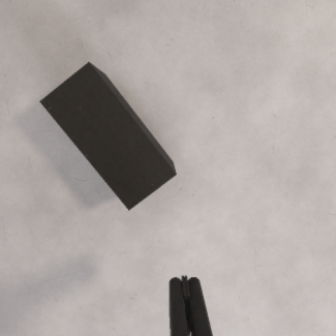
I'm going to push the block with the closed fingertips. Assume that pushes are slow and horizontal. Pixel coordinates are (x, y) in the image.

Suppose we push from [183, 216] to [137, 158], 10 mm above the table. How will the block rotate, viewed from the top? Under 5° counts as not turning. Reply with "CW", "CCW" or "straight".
straight
